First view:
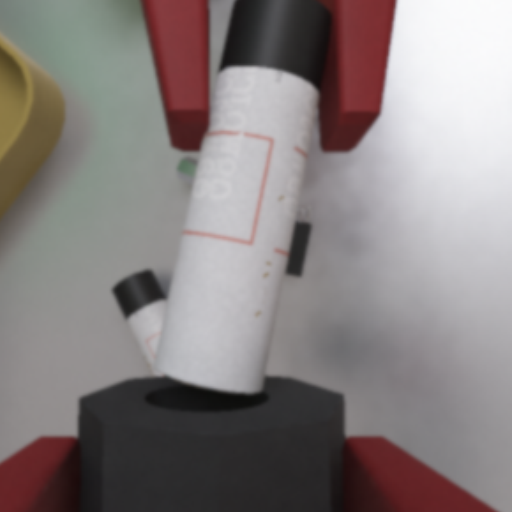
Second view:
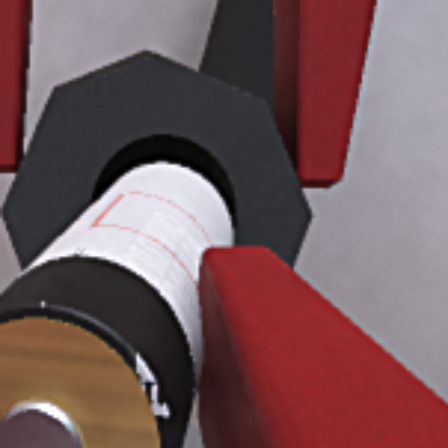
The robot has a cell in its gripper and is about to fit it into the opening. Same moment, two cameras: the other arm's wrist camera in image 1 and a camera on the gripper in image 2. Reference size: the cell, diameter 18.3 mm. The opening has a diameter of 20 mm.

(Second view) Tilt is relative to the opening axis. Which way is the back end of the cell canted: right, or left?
It's canted left.

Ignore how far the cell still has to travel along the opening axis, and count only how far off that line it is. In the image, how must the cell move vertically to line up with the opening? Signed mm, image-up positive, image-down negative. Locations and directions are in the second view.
+3 mm

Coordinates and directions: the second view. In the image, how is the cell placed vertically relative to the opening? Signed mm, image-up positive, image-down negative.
-3 mm

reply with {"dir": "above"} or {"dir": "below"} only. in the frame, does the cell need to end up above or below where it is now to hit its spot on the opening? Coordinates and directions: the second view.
{"dir": "above"}
